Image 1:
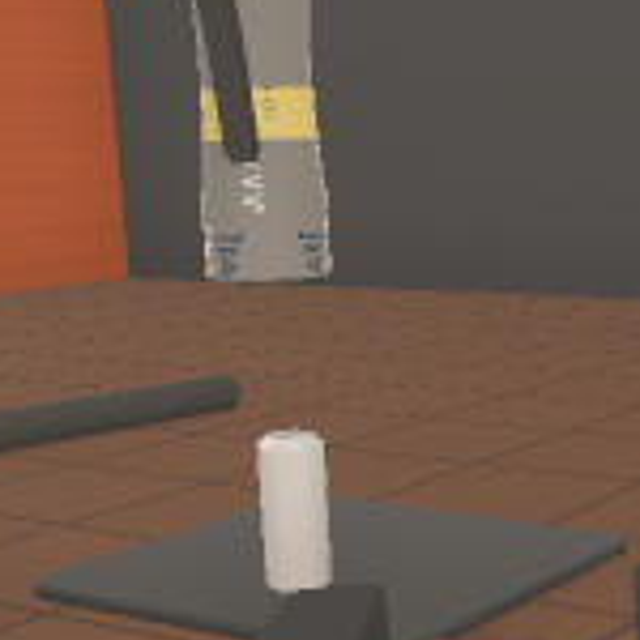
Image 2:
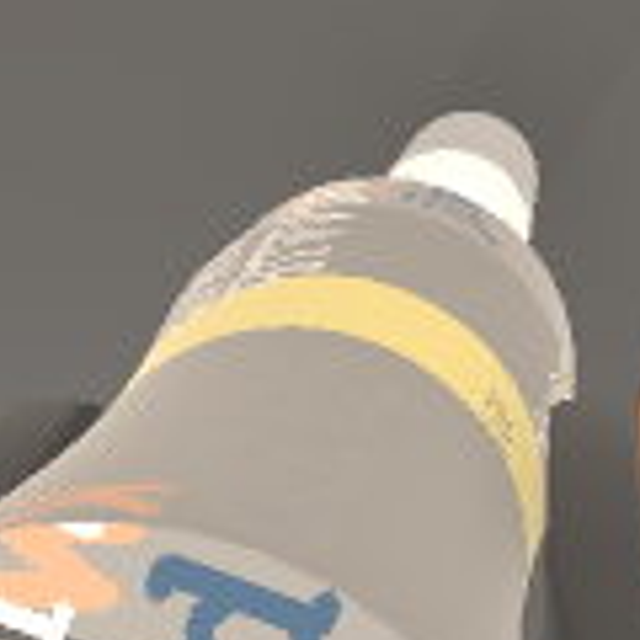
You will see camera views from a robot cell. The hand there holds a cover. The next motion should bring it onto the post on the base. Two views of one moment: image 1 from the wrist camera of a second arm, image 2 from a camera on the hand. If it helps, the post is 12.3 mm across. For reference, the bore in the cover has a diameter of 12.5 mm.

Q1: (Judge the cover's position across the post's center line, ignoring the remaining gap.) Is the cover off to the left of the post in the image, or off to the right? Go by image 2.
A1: It's off to the left.
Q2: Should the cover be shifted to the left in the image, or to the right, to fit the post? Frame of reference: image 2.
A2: It should be shifted to the right.
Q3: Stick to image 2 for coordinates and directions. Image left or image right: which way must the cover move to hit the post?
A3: Image right
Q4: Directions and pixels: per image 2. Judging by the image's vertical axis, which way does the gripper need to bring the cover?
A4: Up
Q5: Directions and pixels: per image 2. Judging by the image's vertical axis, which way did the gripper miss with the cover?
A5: Down
